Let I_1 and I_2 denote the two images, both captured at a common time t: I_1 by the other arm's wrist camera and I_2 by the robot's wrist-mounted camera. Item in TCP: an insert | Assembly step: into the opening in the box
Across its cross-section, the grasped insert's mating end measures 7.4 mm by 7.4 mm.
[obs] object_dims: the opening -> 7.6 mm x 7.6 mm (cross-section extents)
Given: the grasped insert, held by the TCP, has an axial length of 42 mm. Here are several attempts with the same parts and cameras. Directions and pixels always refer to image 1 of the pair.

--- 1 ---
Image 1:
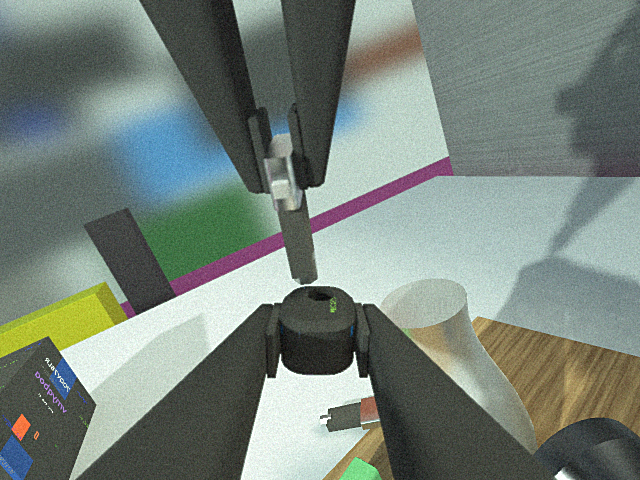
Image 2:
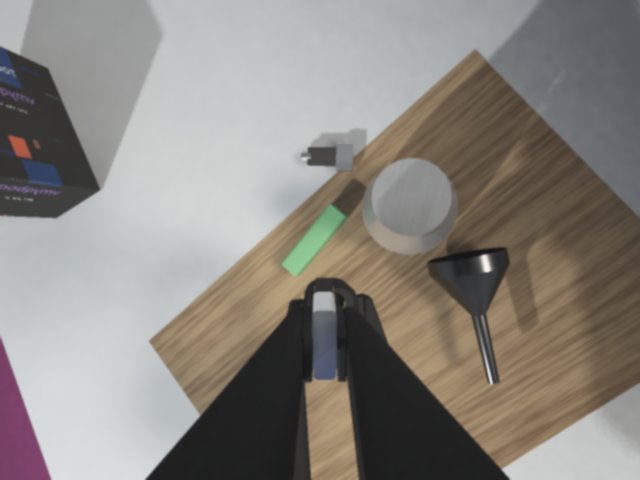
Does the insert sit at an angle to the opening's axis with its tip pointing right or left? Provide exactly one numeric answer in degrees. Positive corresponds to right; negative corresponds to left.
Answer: +7.7

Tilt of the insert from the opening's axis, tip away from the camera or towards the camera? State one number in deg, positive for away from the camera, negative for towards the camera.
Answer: +10.5

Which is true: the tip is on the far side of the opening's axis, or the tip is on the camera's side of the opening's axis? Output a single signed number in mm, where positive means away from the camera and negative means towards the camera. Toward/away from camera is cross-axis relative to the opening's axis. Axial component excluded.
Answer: +6.0

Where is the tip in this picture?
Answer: x=306, y=277

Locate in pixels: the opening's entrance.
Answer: x=320, y=294

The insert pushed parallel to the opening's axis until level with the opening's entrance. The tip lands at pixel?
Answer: x=306, y=285

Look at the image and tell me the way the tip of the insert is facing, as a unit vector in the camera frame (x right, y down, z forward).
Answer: [0.12, 0.85, 0.51]

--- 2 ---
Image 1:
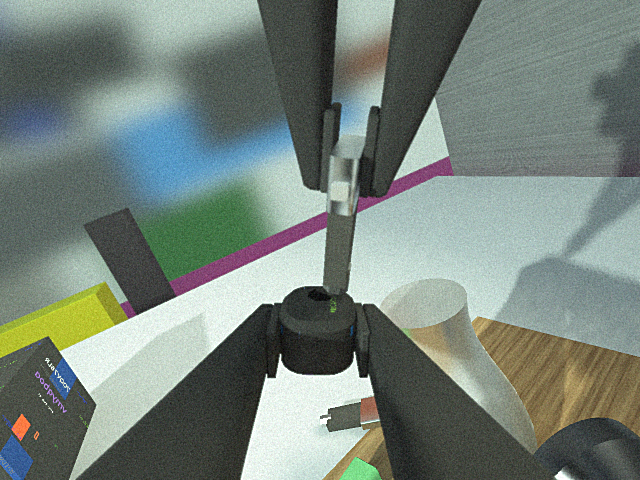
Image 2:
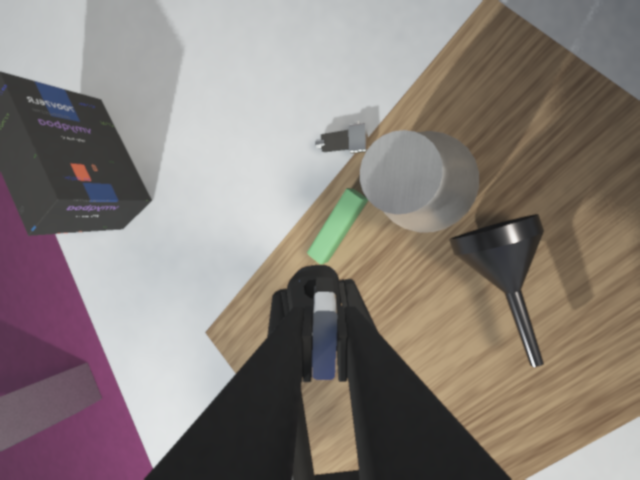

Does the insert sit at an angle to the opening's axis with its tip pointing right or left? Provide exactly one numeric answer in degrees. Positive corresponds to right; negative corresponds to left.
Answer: -3.5

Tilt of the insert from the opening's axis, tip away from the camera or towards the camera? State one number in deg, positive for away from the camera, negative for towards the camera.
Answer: +9.4

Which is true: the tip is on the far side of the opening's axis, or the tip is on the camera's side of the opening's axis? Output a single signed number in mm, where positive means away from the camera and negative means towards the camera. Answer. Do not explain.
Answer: -0.2

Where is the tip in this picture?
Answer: x=336, y=286

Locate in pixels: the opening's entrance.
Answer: x=320, y=294

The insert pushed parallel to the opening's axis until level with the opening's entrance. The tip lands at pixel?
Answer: x=335, y=295

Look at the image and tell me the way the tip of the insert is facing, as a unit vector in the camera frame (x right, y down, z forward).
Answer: [-0.07, 0.87, 0.49]

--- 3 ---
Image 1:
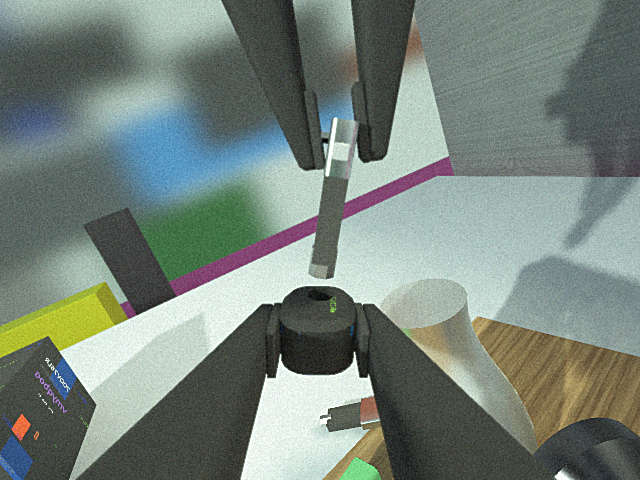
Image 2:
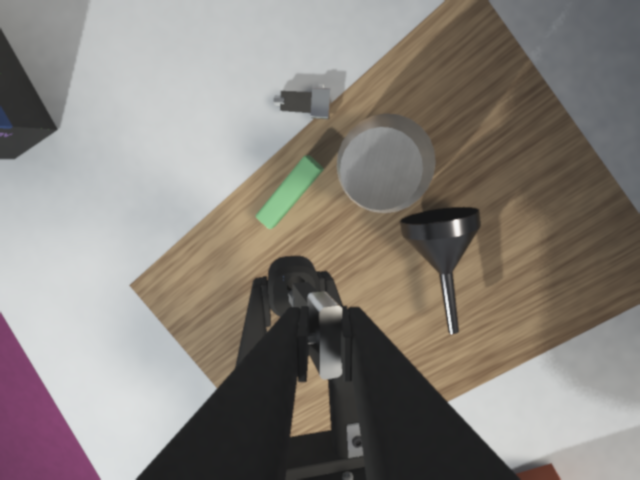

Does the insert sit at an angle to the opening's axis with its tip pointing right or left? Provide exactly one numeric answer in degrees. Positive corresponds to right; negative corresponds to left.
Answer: -8.3

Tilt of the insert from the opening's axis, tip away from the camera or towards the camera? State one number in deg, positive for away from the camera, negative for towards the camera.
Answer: -5.4

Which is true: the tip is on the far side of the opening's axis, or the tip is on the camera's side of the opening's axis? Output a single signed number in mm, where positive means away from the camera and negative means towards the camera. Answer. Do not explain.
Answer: -1.5

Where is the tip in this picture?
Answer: x=320, y=274

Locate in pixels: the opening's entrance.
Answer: x=320, y=294

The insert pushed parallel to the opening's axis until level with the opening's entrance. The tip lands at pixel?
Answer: x=320, y=297

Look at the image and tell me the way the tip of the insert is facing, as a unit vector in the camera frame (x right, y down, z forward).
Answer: [-0.15, 0.96, 0.25]

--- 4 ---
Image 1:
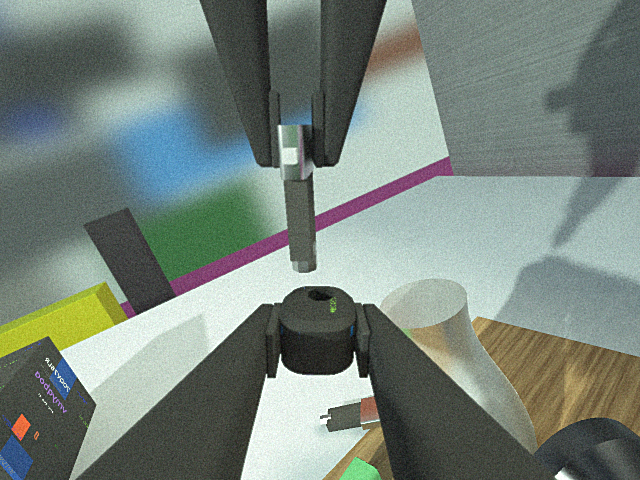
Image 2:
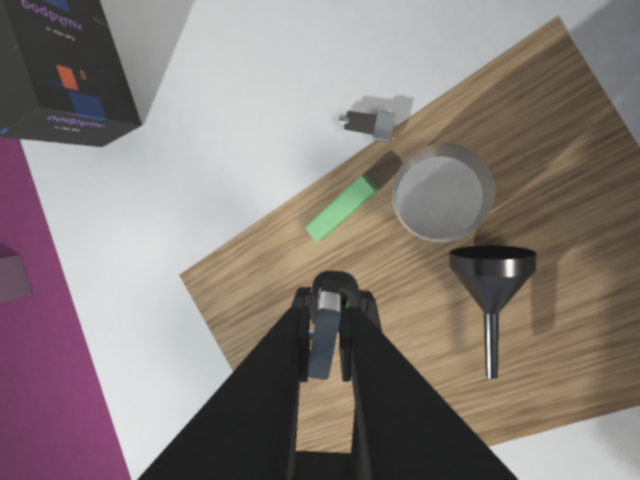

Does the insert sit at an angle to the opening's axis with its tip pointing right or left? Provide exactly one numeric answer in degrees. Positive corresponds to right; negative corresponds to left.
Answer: +2.8

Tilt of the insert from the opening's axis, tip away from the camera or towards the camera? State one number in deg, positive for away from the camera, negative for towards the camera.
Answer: -2.1

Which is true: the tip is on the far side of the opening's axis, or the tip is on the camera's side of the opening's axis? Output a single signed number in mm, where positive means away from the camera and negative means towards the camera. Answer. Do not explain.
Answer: +5.6

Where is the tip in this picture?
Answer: x=305, y=268

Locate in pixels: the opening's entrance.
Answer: x=320, y=294

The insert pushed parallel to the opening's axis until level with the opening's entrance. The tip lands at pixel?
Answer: x=305, y=285

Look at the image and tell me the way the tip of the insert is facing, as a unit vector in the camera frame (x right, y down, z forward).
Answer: [0.04, 0.95, 0.31]

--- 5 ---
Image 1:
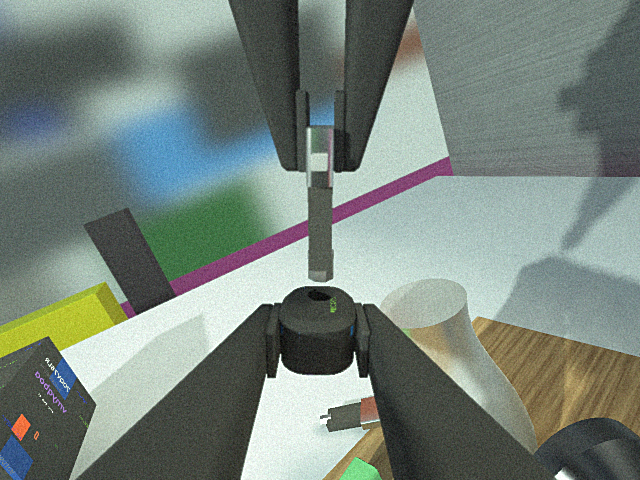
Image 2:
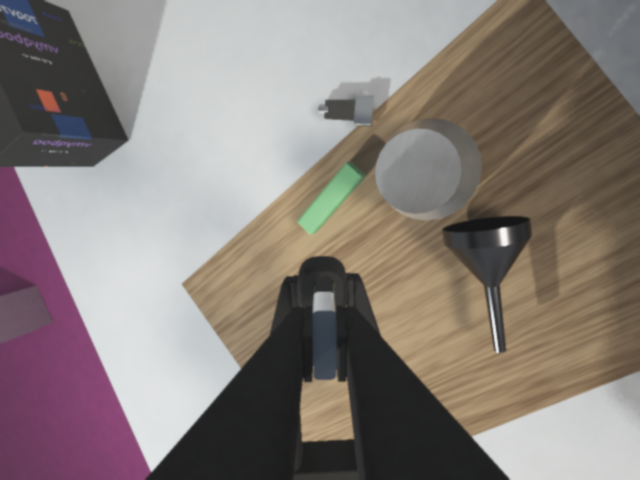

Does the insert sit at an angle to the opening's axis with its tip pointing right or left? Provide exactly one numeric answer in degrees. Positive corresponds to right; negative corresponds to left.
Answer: 0.0

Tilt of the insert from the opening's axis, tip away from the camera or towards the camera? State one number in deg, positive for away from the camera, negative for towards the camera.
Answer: 0.0

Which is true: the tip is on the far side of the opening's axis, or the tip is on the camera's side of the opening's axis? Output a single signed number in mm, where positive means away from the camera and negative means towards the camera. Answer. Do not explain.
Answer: 0.0

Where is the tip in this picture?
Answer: x=320, y=276

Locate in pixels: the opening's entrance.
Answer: x=320, y=294

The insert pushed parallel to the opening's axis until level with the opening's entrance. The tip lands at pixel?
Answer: x=320, y=294

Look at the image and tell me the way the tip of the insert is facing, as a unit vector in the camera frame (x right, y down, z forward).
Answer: [-0.01, 0.94, 0.34]

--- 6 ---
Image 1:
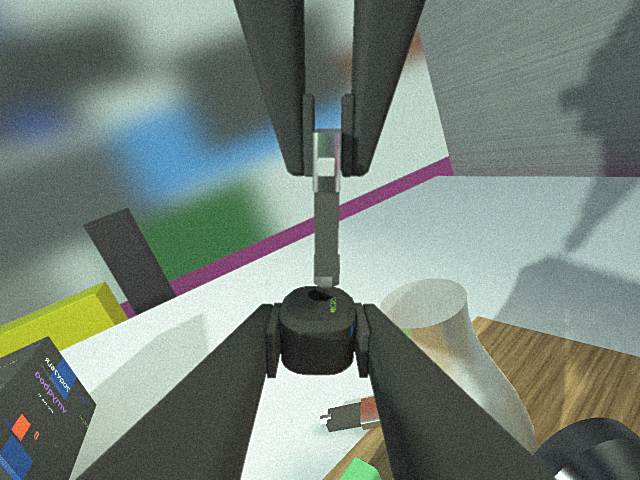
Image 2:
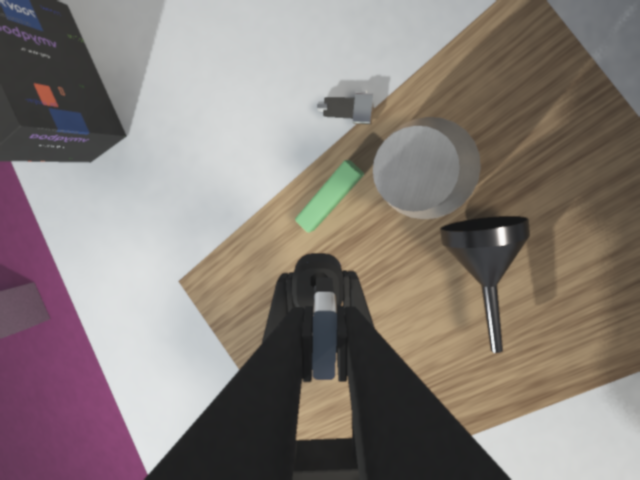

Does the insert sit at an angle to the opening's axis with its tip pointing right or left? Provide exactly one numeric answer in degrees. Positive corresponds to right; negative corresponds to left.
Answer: 0.0

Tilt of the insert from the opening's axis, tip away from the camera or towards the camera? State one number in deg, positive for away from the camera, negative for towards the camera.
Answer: 0.0

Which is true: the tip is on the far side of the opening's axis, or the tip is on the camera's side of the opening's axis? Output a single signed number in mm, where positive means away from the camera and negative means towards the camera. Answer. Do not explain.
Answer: -1.7

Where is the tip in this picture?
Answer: x=326, y=281

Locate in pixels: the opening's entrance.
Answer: x=320, y=294

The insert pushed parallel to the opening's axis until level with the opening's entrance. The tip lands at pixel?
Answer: x=326, y=297

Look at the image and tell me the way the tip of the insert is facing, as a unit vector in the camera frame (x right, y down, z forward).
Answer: [-0.01, 0.94, 0.34]
